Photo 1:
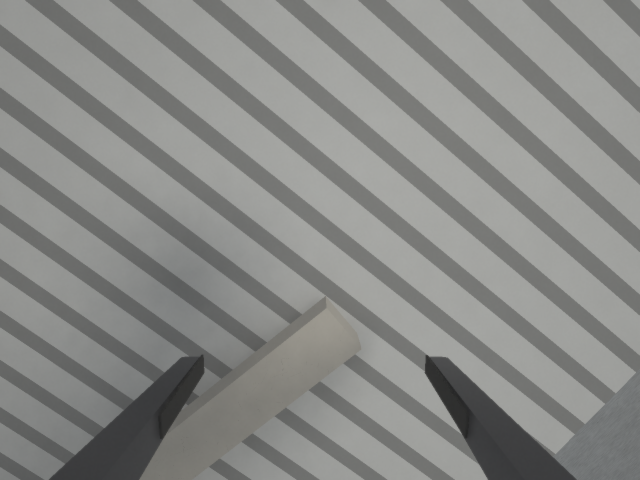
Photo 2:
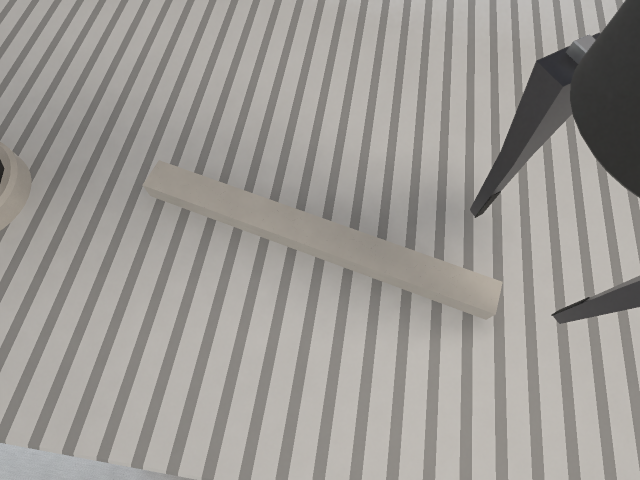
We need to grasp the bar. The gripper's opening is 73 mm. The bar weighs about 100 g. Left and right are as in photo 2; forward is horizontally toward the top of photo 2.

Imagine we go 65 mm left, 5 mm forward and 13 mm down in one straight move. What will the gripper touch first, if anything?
Nothing
